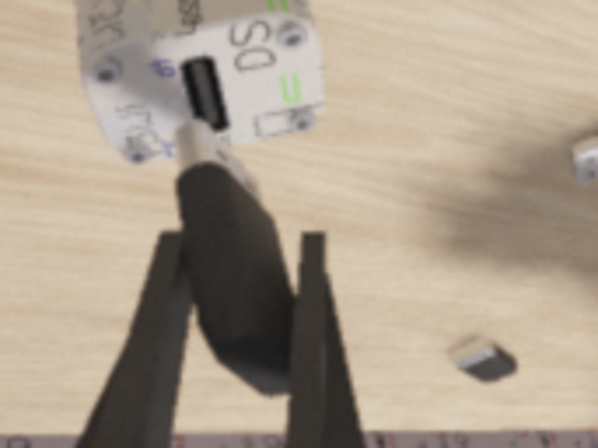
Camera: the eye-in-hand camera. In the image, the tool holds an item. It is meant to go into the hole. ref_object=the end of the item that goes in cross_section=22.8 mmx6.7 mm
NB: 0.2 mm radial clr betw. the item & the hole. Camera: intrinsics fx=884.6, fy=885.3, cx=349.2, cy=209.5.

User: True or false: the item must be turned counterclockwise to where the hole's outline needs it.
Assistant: False
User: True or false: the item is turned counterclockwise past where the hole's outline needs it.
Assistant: True
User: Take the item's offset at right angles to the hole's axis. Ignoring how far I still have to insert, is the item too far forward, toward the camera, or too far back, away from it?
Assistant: It's too far back.
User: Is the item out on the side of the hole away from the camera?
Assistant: Yes
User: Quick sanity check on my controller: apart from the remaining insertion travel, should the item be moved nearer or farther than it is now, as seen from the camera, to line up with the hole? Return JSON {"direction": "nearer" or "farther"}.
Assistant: {"direction": "nearer"}
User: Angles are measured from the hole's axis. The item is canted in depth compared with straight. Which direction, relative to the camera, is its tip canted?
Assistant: Away from the camera
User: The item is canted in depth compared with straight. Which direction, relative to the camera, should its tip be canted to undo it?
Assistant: Toward the camera
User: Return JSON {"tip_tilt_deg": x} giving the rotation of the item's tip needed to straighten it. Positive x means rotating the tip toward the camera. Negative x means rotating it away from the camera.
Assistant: {"tip_tilt_deg": 9}
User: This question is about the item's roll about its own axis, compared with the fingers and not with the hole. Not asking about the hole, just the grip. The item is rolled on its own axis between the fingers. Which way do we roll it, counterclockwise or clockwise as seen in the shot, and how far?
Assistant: Clockwise, 26°
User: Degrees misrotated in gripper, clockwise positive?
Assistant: -26°
